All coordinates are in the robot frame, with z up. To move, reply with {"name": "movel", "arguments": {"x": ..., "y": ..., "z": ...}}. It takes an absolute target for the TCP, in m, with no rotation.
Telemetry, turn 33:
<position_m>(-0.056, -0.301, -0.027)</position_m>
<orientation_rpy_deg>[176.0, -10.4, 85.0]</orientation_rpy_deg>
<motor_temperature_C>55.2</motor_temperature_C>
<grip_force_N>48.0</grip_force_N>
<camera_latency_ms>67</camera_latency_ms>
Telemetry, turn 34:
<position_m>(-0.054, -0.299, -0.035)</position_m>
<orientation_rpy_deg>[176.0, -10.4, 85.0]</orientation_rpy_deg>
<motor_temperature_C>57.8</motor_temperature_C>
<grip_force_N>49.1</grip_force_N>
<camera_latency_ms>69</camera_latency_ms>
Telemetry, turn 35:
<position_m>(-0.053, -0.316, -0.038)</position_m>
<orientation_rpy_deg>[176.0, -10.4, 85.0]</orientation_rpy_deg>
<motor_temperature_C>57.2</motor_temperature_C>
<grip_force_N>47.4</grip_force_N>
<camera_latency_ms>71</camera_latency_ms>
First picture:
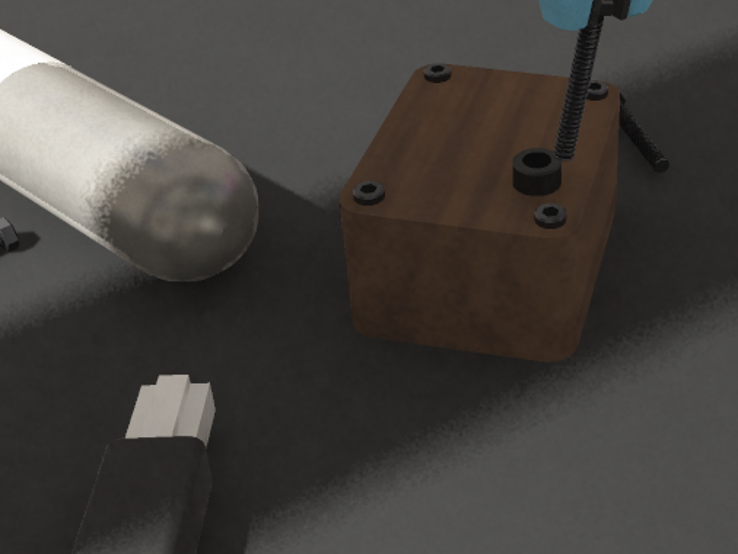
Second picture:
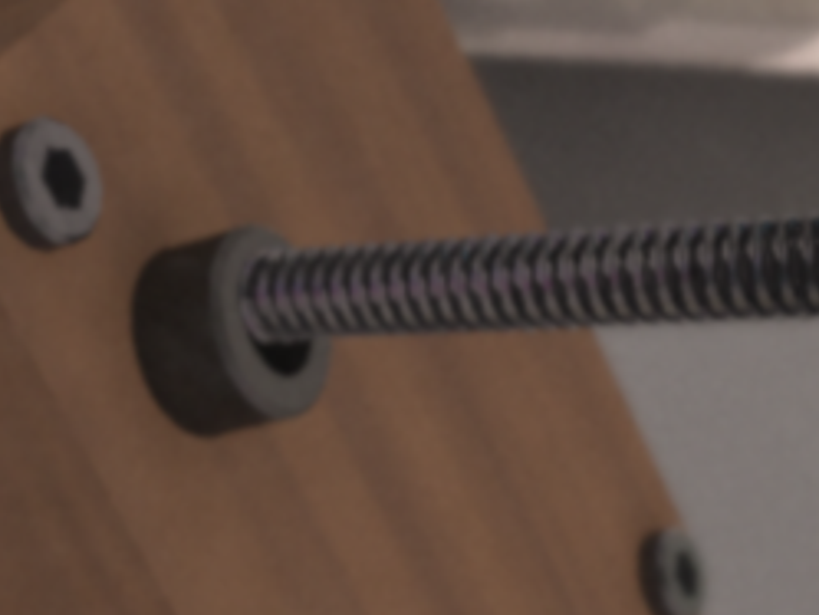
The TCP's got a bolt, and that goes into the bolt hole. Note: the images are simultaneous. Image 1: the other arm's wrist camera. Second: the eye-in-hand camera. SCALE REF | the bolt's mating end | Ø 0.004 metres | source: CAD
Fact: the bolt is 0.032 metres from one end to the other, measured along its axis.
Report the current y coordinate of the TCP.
-0.316 m
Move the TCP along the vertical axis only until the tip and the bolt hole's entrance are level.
{"name": "movel", "arguments": {"x": -0.053, "y": -0.316, "z": -0.042}}
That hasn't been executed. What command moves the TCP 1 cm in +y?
{"name": "movel", "arguments": {"x": -0.053, "y": -0.306, "z": -0.038}}
